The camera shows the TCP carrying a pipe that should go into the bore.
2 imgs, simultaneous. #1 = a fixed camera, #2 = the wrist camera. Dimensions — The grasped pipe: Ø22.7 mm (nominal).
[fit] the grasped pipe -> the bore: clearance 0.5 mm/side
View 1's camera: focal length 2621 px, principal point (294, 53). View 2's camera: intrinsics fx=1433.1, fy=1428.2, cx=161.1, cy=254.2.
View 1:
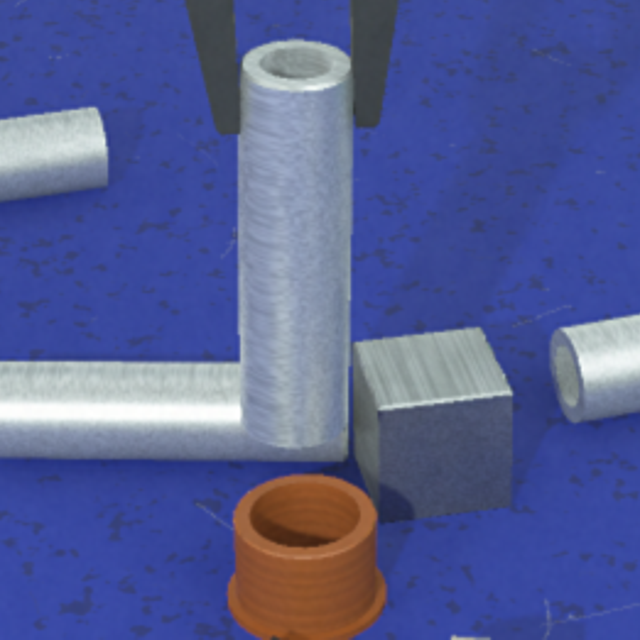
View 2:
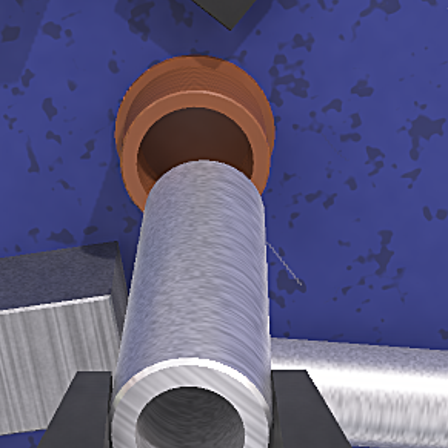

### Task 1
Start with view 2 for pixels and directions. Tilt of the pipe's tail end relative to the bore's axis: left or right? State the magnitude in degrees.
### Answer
Left, 1.9 deg
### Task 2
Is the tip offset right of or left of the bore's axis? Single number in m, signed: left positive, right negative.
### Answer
-0.0016
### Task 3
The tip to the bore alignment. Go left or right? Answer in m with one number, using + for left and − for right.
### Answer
0.0016
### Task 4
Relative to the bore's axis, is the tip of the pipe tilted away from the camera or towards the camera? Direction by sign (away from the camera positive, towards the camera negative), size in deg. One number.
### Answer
-0.5
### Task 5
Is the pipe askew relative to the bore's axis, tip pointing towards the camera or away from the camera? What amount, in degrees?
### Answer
Towards, 0.5 deg
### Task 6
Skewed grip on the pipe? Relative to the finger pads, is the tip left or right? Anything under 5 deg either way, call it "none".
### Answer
none
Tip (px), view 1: (293, 417)
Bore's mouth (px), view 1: (304, 514)
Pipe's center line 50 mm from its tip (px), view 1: (295, 209)
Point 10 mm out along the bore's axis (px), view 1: (303, 475)
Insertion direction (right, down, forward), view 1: [0.03, 0.90, 0.43]
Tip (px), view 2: (204, 217)
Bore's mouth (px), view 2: (195, 163)
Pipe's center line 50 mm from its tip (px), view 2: (196, 331)
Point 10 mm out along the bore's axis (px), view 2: (195, 179)
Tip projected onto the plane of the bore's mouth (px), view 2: (203, 179)
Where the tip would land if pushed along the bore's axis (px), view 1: (296, 505)
